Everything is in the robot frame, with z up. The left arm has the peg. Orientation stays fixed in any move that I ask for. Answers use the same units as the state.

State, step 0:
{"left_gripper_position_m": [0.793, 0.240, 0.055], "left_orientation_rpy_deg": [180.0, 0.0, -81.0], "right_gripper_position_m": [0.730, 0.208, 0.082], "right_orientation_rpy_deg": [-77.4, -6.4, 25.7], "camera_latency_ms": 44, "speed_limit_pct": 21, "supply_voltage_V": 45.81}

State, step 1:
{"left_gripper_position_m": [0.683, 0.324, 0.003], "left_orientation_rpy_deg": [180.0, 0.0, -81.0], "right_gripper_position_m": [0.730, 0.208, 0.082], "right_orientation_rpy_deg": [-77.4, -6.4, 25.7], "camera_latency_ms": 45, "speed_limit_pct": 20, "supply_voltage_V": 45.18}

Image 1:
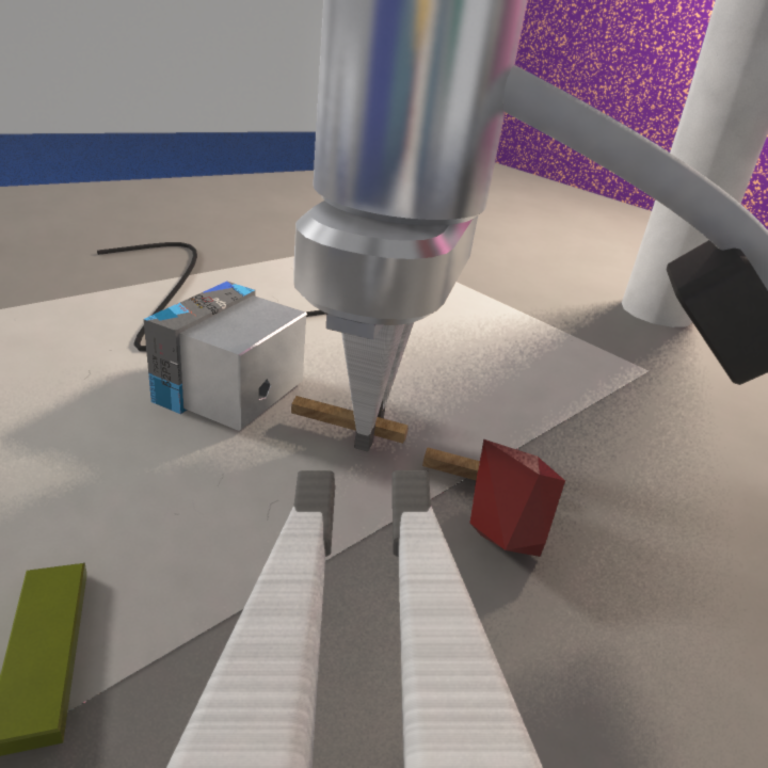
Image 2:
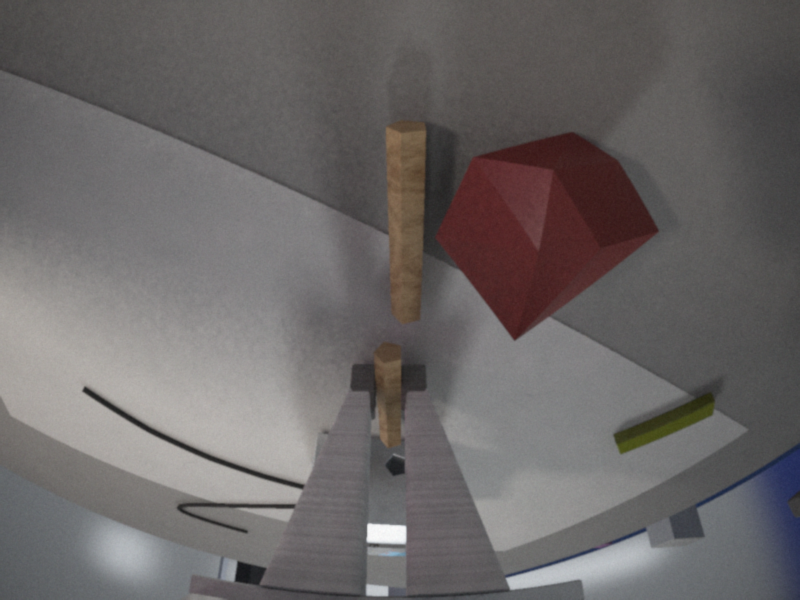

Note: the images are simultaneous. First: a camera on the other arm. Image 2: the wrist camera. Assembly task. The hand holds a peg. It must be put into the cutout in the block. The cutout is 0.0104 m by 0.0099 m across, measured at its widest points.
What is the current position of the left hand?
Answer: [0.683, 0.324, 0.003]

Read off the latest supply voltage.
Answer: 45.18 V
